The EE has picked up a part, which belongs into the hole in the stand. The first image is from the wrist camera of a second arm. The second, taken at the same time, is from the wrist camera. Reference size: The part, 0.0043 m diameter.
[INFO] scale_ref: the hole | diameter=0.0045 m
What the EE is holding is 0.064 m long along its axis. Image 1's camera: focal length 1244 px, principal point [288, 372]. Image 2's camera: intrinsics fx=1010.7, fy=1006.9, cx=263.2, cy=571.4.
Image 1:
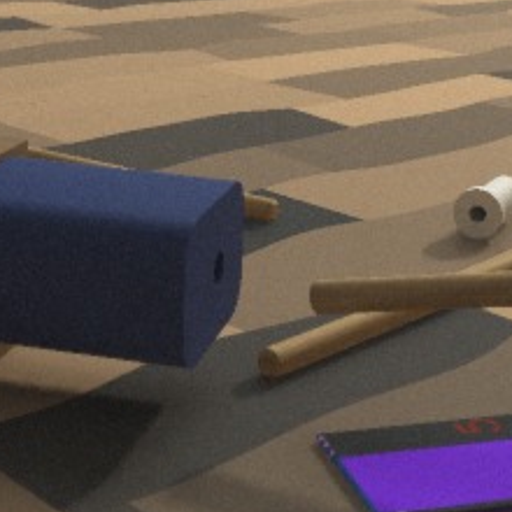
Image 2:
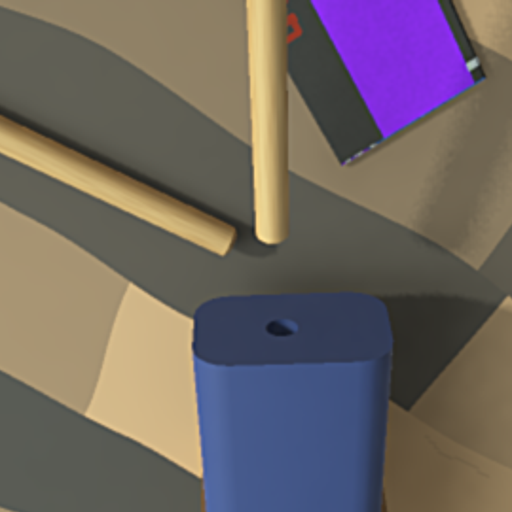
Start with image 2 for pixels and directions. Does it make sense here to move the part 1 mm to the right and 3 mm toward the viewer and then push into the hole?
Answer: No. Tilt the part's tail end 10° away from the viewer, pivoting on its tip. Then make that move, and slide it straight in.
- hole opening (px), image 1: [218, 268]
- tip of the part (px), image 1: [312, 297]
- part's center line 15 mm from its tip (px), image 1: [431, 292]
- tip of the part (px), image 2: [273, 237]
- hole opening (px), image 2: [281, 327]
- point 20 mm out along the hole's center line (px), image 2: [279, 185]
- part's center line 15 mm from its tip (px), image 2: [270, 130]
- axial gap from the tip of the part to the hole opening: 12 mm
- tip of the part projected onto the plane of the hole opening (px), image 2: [274, 318]
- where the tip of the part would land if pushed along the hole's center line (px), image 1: [220, 285]
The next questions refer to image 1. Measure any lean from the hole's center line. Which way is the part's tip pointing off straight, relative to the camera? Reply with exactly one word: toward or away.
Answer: away
